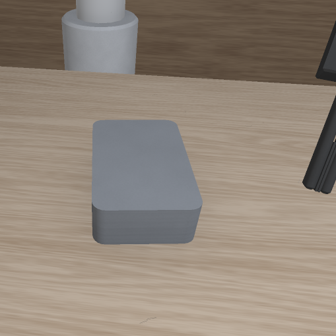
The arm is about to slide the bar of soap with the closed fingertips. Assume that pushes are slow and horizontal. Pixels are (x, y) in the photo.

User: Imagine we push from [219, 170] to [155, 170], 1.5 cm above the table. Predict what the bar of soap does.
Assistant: It slides along with almost no turn.
